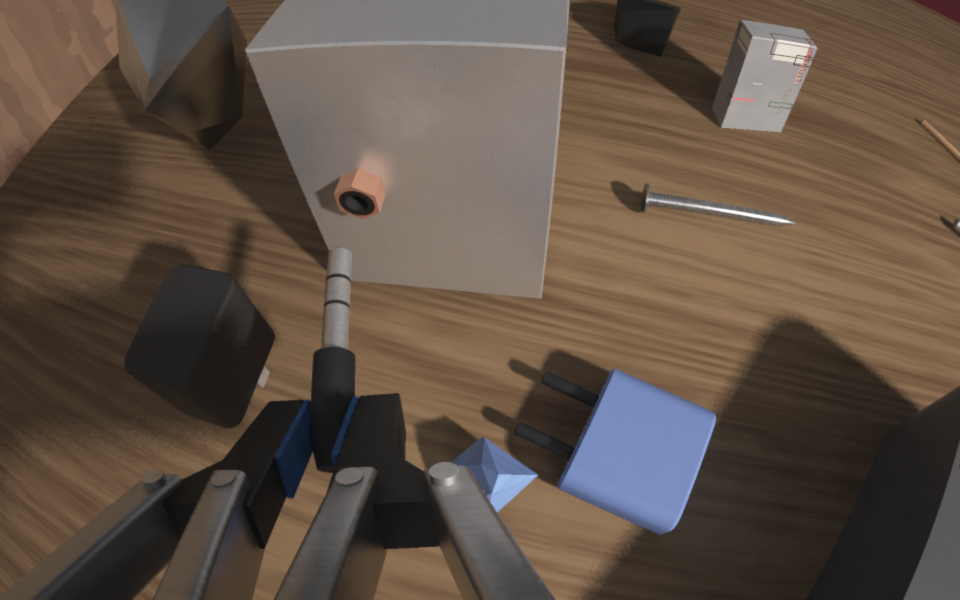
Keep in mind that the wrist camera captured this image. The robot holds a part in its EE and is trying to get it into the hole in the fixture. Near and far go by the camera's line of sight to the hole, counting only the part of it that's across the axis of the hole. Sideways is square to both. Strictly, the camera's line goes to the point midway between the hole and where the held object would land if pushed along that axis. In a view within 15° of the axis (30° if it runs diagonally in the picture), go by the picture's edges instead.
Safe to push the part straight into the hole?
No. Tilt the part's rear end 12° to the left and 6° away from the viewer, pivoting on its tip. Then slide it straight in.
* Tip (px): [340, 251]
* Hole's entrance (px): [356, 203]
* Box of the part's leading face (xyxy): [332, 246, 348, 256]
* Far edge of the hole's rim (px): [354, 210]
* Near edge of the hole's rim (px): [359, 196]
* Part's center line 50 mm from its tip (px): [332, 439]
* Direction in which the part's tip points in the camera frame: [-0.08, -0.85, 0.52]
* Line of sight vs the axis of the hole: 53°
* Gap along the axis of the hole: 16.6 mm
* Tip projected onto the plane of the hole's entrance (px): [357, 203]
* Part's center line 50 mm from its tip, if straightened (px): [284, 435]
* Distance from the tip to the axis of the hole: 0.1 mm
